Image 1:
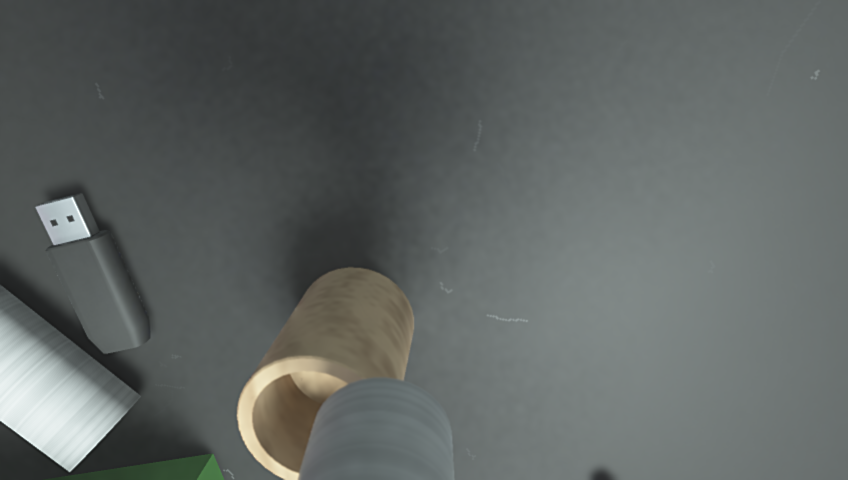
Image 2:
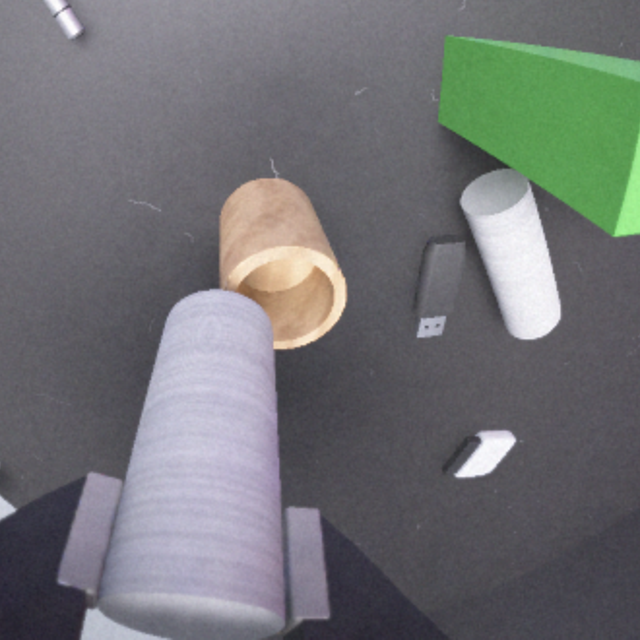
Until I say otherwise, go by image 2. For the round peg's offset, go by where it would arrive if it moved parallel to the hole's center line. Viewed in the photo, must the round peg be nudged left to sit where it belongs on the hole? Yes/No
No

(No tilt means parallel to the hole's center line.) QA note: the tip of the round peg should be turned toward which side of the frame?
Left
